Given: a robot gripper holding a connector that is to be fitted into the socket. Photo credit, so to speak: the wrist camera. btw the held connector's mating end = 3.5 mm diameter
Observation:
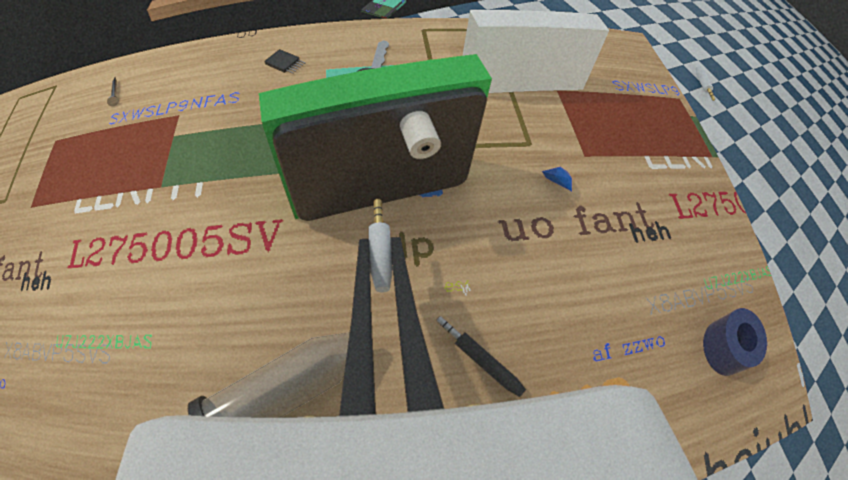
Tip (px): [377, 200]
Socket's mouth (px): [425, 148]
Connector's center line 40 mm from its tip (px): [382, 285]
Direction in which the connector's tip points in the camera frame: [-0.10, -0.87, 0.49]
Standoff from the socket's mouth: 5 mm
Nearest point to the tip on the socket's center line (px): [429, 157]
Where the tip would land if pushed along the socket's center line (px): [374, 191]
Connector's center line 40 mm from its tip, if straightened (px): [403, 283]
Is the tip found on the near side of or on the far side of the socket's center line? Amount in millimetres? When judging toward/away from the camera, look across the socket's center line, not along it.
Far side, 18 mm
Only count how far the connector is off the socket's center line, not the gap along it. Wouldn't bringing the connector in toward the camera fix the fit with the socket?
Yes
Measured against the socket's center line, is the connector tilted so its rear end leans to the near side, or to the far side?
Near side
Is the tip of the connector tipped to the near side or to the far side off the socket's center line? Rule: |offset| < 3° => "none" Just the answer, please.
Far side
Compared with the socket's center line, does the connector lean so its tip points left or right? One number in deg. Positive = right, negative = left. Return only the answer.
+11
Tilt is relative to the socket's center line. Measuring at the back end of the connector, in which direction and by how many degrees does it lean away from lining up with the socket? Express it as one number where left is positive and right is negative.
+11°
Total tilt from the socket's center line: 12°
